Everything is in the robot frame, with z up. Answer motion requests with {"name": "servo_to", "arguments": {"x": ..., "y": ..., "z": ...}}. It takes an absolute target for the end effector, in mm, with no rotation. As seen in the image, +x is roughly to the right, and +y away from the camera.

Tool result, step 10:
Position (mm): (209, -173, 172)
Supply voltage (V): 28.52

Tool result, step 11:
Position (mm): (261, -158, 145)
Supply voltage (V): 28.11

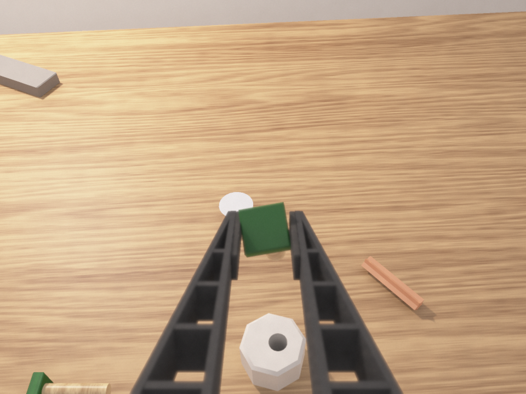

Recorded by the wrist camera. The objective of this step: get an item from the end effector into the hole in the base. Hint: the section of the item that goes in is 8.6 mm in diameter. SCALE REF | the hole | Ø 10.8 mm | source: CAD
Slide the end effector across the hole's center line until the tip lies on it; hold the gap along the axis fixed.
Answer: {"name": "servo_to", "arguments": {"x": 262, "y": -157, "z": 145}}

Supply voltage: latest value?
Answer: 28.11 V

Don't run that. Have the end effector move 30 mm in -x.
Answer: {"name": "servo_to", "arguments": {"x": 231, "y": -158, "z": 145}}
